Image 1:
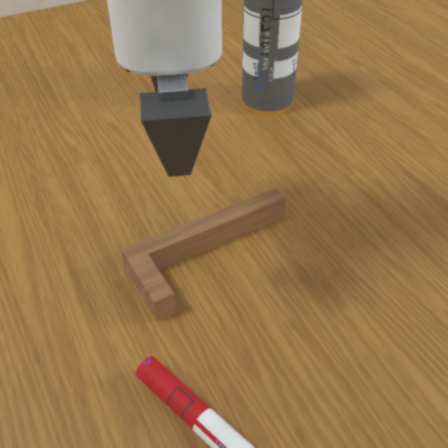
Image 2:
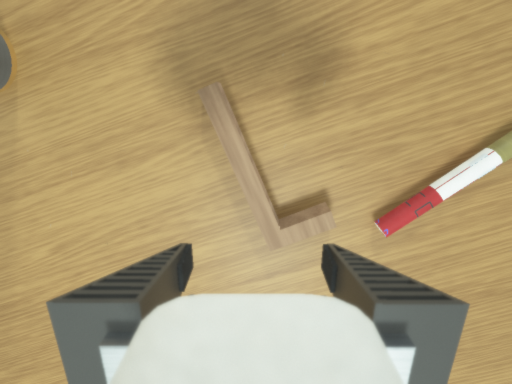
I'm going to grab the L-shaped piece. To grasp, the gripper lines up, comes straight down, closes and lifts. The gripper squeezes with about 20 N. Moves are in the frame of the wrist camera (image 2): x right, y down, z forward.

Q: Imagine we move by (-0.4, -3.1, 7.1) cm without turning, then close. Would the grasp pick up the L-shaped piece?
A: No.

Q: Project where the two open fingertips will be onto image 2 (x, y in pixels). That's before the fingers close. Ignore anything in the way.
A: (208, 191) and (293, 192)

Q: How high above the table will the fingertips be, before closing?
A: 2.7 cm

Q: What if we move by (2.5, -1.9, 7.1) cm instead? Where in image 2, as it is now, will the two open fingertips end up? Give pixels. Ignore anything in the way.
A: (248, 208) and (333, 209)

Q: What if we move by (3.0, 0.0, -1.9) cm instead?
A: (254, 264) and (403, 265)
